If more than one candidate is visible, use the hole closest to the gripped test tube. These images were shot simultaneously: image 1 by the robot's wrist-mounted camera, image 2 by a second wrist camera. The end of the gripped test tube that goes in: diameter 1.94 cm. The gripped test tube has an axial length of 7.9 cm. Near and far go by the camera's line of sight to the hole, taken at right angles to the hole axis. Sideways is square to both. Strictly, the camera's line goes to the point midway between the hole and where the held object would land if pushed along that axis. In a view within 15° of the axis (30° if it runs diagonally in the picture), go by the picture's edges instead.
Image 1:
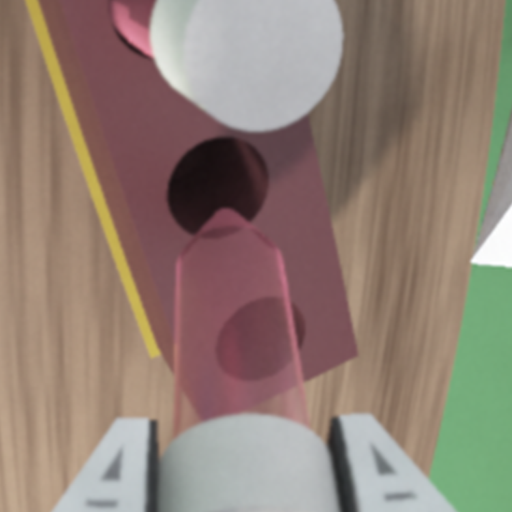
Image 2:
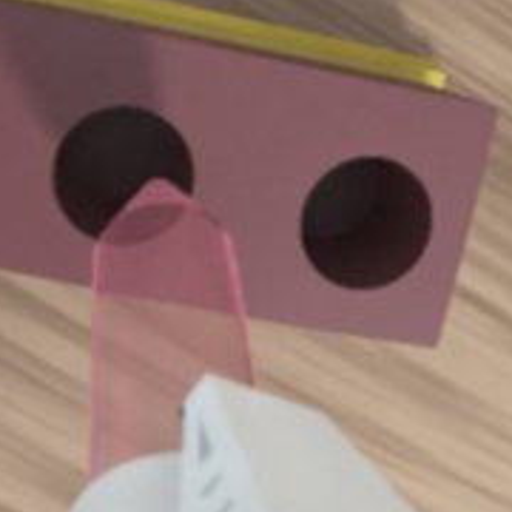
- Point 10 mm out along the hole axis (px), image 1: [238, 206]
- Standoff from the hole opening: 2.4 mm
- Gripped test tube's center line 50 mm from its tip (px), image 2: [176, 431]
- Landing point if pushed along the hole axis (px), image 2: [157, 189]
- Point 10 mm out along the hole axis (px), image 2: [124, 189]
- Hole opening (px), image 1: [219, 188]
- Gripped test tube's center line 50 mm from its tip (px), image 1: [239, 399]
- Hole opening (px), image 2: [123, 176]
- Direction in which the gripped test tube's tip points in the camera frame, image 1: [0.00, -0.42, 0.91]
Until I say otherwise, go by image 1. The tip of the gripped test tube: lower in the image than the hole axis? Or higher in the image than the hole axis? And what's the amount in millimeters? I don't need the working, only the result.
Lower, 3.3 mm
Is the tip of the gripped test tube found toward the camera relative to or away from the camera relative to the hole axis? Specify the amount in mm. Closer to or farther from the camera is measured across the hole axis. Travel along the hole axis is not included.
Away, 4.6 mm
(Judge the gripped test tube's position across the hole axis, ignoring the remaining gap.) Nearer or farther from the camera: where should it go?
nearer
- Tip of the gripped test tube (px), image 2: [158, 193]
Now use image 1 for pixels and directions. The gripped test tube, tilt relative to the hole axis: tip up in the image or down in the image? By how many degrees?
Up, 20°
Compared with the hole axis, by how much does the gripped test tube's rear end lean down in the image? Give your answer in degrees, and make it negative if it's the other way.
20
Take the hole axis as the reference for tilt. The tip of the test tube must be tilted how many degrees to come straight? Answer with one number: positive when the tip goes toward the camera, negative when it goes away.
+6°
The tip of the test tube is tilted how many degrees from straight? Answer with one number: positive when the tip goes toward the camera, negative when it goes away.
-6°
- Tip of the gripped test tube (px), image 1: [225, 218]
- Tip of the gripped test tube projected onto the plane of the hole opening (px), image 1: [221, 214]
